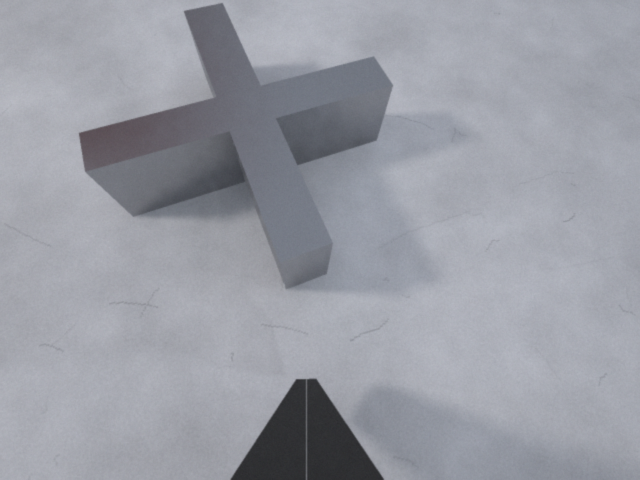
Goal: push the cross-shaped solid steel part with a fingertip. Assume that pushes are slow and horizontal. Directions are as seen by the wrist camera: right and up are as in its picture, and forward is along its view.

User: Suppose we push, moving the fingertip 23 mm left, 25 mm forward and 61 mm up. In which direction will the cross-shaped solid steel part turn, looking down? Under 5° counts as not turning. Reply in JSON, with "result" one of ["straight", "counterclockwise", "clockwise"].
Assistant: {"result": "straight"}
